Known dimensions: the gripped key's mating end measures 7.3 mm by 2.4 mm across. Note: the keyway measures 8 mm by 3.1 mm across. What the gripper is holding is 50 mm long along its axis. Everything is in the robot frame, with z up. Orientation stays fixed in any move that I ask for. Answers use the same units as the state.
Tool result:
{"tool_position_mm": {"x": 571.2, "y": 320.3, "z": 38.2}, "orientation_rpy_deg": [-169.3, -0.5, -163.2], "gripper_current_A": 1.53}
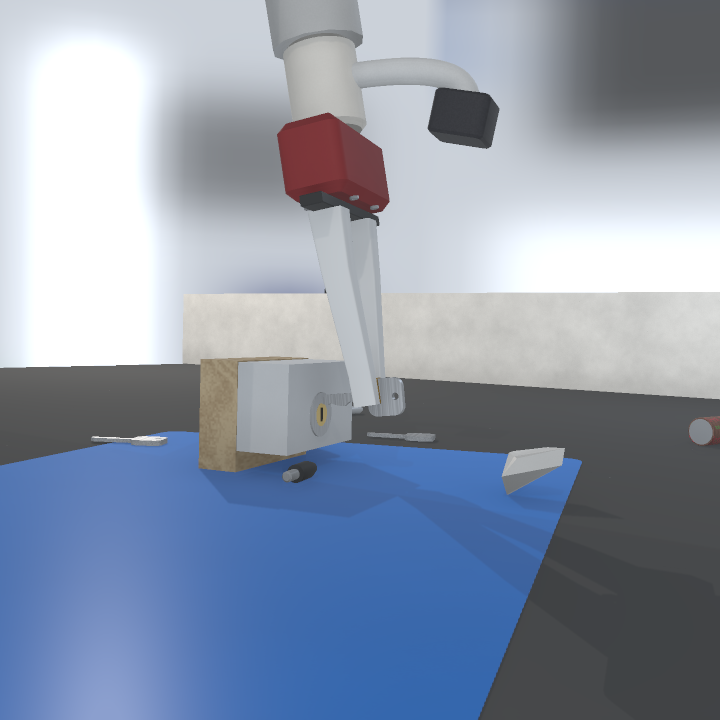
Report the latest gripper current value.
1.53 A
